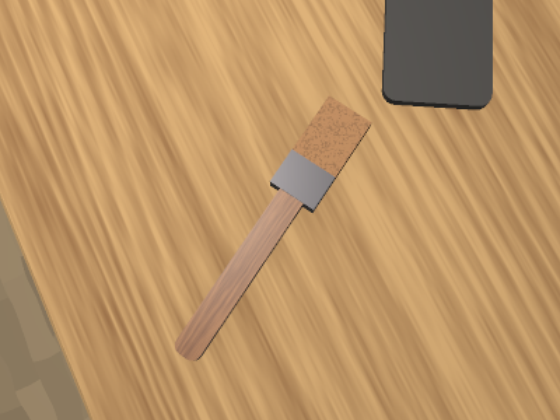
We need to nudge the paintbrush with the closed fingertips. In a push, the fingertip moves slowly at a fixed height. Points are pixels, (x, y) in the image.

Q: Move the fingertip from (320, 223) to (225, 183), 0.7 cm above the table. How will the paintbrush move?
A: It slides, and turns counterclockwise by about 25° (seen from above).
